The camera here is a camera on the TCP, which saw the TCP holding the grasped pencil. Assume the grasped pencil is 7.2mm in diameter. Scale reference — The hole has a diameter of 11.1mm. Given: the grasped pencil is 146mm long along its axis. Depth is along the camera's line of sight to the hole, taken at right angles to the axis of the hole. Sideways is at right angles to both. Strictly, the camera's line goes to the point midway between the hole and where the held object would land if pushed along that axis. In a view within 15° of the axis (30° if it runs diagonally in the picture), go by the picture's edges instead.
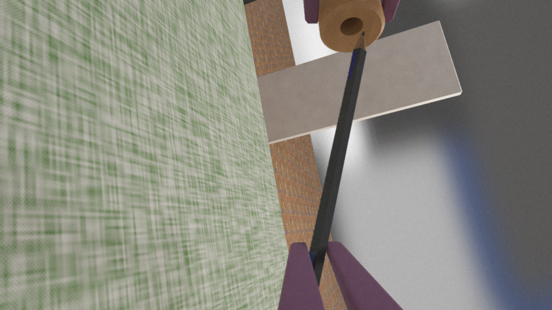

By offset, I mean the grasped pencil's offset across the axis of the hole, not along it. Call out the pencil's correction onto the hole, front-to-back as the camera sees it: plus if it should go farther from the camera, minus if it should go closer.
-3 mm

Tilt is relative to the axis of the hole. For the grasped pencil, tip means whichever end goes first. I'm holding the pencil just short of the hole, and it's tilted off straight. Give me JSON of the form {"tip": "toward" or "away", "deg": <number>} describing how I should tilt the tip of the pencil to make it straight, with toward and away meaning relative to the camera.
{"tip": "away", "deg": 4}

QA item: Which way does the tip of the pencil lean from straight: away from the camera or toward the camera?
The tip leans 4° toward the camera.

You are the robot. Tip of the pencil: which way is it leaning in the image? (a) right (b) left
a

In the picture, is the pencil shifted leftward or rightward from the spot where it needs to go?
It's shifted rightward.
